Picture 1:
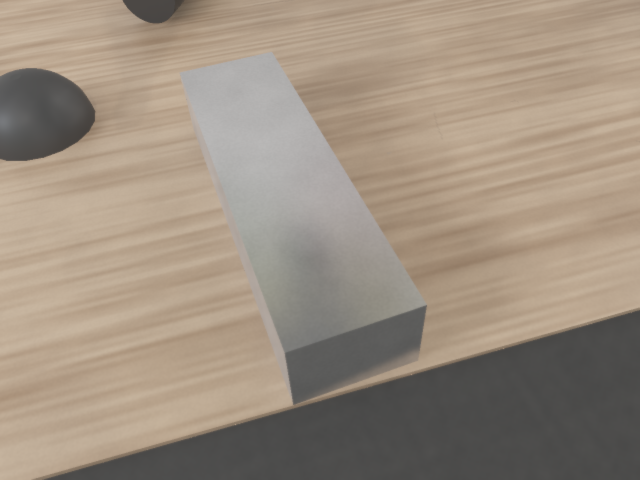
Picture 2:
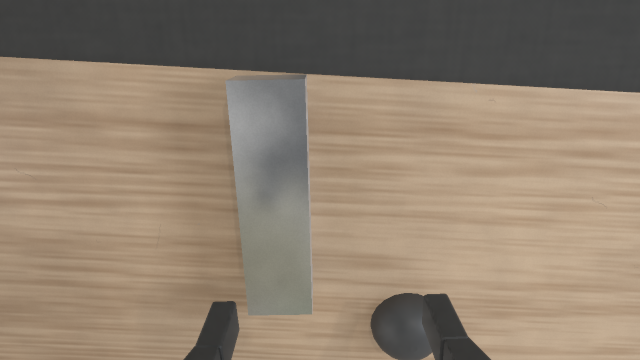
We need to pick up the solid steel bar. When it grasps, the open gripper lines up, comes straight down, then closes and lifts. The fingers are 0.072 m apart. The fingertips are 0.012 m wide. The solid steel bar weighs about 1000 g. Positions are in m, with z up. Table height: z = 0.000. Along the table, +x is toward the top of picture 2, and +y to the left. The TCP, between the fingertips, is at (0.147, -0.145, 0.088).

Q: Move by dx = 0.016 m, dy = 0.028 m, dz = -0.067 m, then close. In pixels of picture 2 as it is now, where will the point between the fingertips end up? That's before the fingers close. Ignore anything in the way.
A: (274, 205)

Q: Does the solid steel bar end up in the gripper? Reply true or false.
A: true

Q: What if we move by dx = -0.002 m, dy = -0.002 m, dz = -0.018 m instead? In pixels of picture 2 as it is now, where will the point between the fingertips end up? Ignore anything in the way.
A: (333, 290)

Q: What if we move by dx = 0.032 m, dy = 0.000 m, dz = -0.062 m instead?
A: (327, 181)
